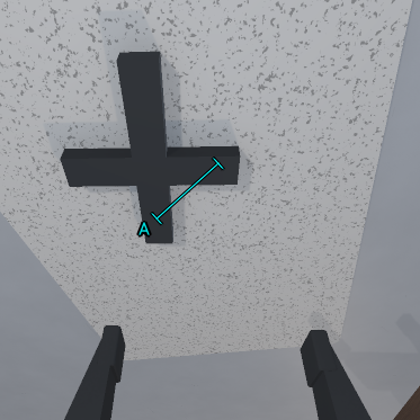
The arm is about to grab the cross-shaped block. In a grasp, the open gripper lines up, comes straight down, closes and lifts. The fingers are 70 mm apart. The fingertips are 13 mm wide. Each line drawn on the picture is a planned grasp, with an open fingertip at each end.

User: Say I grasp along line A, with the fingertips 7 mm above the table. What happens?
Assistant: A finger hits the cross-shaped block on the way in.
